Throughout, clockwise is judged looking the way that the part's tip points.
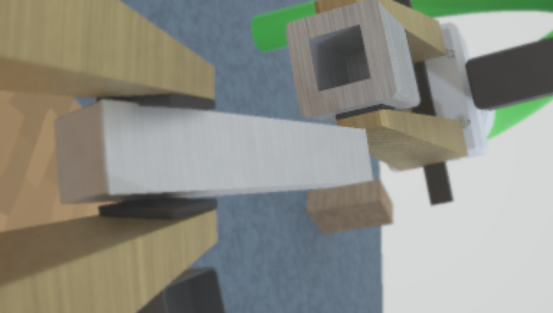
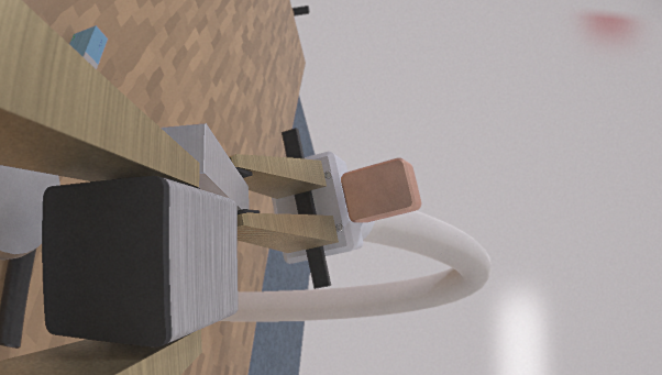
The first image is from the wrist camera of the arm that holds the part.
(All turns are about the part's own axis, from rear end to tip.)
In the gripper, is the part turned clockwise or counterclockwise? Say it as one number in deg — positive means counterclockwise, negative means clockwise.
10
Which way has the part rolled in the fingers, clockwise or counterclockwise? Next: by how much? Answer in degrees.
counterclockwise, 10°
